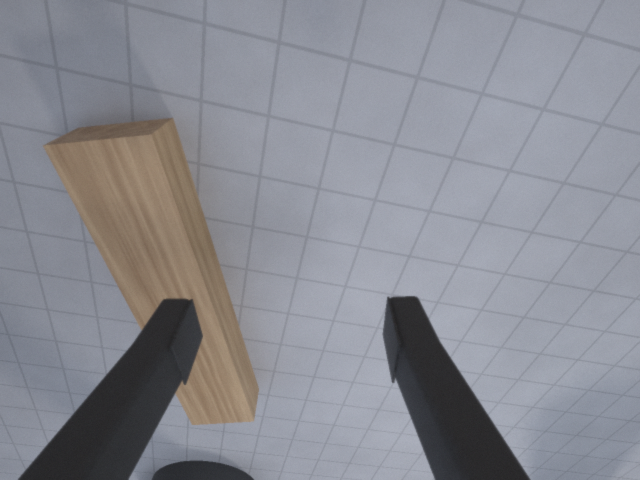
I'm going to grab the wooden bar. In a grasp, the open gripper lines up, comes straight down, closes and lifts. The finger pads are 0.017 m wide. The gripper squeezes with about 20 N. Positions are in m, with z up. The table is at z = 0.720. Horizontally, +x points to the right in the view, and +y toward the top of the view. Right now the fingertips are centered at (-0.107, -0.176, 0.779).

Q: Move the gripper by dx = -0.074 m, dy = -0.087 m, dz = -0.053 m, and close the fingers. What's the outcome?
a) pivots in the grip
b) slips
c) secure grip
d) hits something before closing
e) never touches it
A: d

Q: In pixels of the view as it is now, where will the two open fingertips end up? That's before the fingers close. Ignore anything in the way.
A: (125, 359) and (228, 358)

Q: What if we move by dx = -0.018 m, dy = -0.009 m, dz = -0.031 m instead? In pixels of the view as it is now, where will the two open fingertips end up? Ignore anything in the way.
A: (178, 279) and (326, 277)

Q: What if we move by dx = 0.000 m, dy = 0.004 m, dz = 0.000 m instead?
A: (196, 309) and (385, 307)

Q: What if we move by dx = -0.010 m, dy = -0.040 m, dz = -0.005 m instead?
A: (194, 379) and (346, 378)
